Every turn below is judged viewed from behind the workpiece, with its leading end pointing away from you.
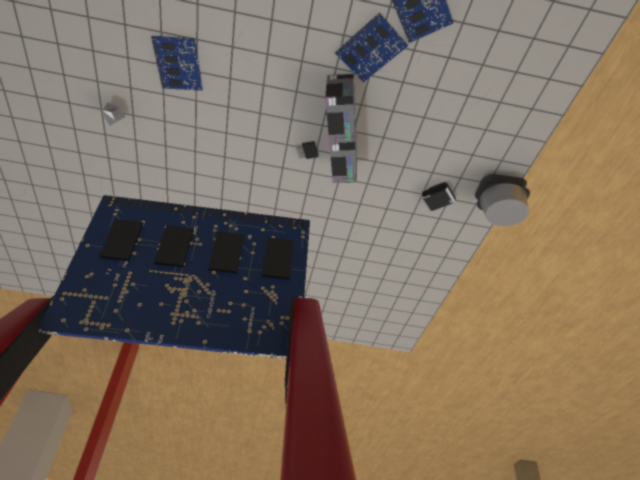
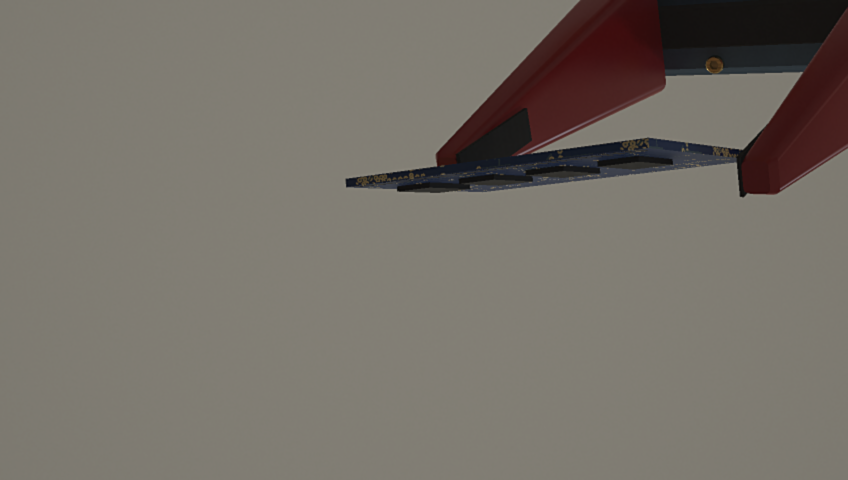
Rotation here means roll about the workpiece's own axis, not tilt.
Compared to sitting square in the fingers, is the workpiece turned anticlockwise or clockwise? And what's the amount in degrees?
7° clockwise

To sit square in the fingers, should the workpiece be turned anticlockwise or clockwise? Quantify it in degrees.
7° anticlockwise
